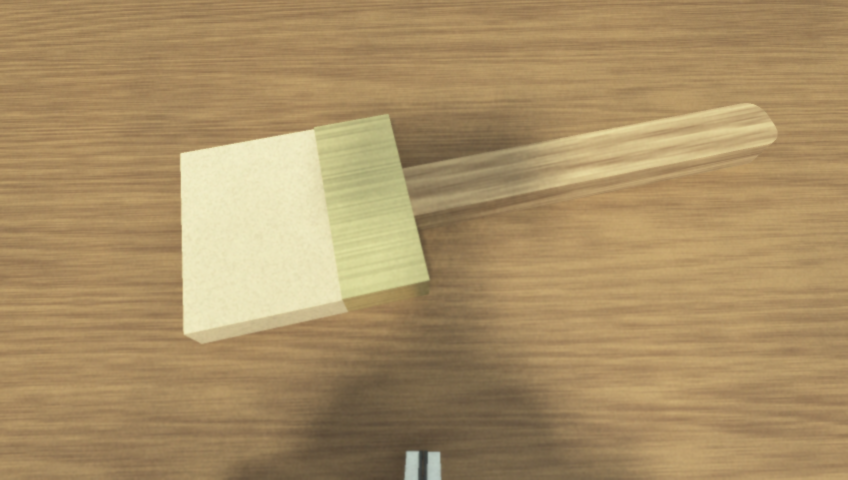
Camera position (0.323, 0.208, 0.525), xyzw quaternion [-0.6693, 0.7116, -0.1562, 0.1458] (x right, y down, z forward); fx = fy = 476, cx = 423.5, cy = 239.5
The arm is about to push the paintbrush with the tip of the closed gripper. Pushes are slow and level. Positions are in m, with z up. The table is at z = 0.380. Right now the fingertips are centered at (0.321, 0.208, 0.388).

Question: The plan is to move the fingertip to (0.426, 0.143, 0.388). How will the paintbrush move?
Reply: It slides, and turns counterclockwise by about 15° (seen from above).

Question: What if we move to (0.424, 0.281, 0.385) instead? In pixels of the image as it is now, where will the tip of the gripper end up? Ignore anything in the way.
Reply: (197, 157)
